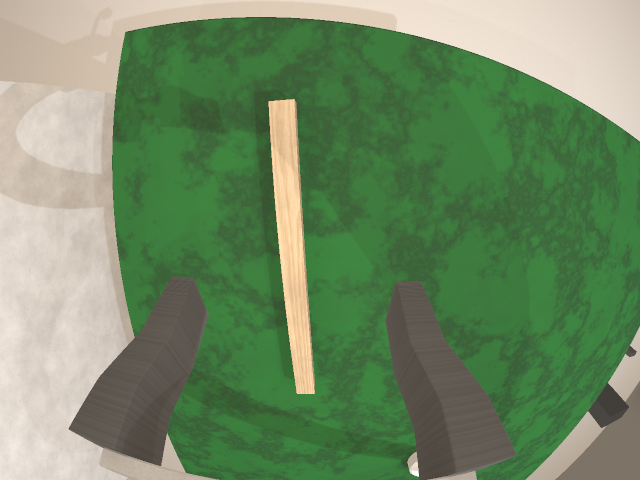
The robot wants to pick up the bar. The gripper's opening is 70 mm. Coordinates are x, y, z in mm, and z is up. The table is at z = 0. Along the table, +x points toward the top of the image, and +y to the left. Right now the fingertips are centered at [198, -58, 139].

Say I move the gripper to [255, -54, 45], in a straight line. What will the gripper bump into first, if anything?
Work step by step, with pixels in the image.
Path of the gripper's tip: [293, 302] to [298, 141]
Height above the table: 139 mm to 45 mm
Nothing is in the way.
Answer: Nothing
